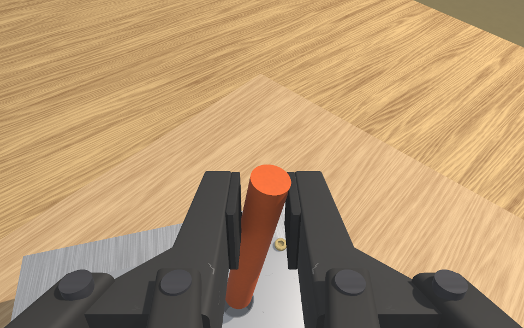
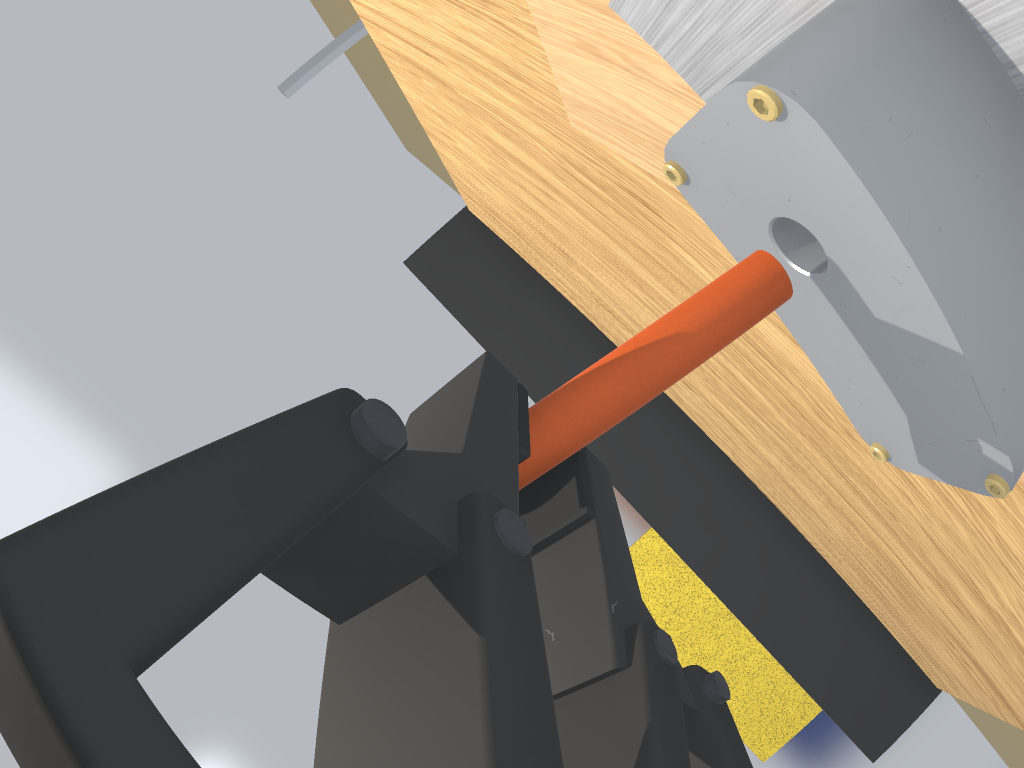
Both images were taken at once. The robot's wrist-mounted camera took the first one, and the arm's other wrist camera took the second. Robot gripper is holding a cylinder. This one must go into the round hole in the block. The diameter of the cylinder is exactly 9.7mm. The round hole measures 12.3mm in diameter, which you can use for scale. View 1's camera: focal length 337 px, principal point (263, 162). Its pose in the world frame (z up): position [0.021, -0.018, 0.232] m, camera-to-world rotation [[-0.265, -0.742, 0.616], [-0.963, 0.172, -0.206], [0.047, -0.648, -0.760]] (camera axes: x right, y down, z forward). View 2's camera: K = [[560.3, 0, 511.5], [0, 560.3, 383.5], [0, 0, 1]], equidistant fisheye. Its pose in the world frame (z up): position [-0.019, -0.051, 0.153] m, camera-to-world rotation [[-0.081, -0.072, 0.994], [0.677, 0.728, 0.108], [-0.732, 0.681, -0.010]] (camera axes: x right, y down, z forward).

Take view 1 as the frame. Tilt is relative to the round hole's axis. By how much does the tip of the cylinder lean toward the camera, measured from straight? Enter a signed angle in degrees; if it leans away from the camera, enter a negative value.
5°

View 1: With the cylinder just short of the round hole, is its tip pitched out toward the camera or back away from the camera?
Out toward the camera

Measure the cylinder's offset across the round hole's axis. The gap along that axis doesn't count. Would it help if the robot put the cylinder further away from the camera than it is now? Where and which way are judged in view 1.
Yes

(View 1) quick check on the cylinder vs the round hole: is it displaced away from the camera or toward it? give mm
toward the camera, 1.4 mm

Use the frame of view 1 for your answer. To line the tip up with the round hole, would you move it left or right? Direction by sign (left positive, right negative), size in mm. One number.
0.6

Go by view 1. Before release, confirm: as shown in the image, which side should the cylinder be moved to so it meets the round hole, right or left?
Left

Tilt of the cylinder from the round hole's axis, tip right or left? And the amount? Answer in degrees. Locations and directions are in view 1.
Left, 8°

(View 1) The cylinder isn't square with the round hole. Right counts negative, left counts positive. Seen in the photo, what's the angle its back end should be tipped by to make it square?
8°
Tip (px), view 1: (238, 295)
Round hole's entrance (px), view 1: (236, 299)
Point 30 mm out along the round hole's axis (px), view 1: (235, 267)
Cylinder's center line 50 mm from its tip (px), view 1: (261, 211)
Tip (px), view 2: (772, 275)
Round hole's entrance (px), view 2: (797, 247)
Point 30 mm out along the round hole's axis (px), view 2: (684, 364)
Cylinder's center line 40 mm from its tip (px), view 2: (576, 413)
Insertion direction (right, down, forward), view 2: [0.73, -0.68, 0.01]
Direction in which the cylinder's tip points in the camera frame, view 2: [0.83, -0.56, -0.03]
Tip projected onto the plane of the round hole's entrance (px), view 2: (801, 244)
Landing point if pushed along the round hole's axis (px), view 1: (238, 303)

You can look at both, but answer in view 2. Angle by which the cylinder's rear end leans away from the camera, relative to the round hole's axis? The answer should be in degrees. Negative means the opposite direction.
0
